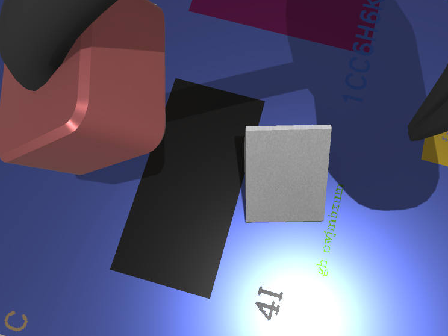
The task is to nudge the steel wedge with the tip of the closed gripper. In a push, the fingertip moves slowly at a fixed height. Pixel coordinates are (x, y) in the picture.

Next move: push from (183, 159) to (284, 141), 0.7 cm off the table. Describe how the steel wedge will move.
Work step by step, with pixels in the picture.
In the picture, it goes mostly right.
The center of mass is at (284, 167).
The push's line passes above the center of mass.
Pushing right, above the center of mass, turns it clockwise.
Answer: It slides, and turns clockwise by about 35° (seen from above).
